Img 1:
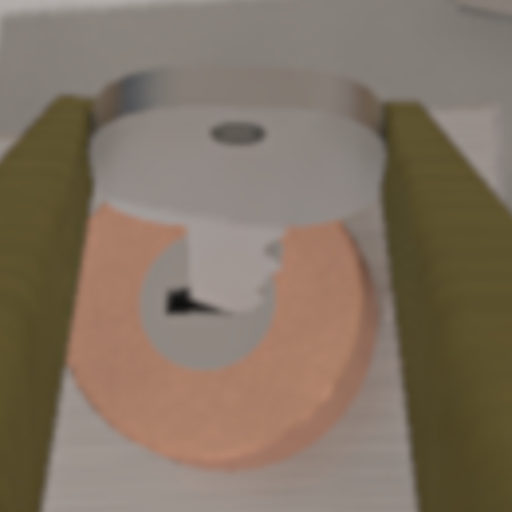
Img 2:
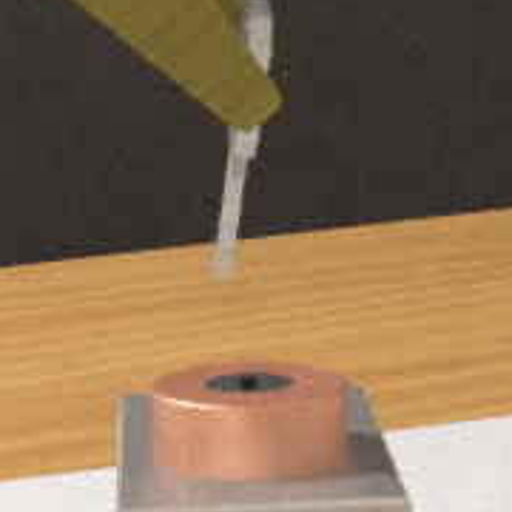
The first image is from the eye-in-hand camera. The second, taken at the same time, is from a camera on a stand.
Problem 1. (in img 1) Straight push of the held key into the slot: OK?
No. Swing the held key's back end 12.0° left and 9.3° down in the image, pivoting on its leading end. Shift the held key 7 mm left and 4 mm up in the image. Then push it straight in.
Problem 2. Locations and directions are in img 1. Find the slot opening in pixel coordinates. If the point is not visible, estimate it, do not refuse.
(207, 300)
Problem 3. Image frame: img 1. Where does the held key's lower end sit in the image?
(236, 298)
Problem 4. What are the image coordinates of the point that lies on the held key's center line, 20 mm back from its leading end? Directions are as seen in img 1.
(237, 210)
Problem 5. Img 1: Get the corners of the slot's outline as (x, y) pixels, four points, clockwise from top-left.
(166, 289), (248, 285), (248, 311), (166, 315)
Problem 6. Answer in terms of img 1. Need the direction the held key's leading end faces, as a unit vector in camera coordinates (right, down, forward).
[-0.04, 0.48, 0.88]
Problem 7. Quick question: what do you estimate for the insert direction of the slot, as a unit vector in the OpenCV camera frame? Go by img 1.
[0.17, 0.33, 0.93]
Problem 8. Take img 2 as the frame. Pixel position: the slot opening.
(248, 383)
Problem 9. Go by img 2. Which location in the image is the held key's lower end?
(221, 274)
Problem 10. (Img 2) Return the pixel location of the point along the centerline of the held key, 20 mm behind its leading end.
(239, 149)
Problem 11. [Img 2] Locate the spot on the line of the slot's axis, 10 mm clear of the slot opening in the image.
(246, 320)
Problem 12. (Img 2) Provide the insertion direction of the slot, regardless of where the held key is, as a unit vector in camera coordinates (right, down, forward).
[0.00, 0.95, 0.31]
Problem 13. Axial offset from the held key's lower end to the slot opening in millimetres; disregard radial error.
19 mm
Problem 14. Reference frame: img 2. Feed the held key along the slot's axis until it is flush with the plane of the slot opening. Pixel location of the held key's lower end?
(226, 394)
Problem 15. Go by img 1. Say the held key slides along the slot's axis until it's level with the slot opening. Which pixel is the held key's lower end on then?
(276, 334)
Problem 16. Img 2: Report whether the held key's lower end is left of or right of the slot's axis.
left
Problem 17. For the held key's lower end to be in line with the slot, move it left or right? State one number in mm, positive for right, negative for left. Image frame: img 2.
3
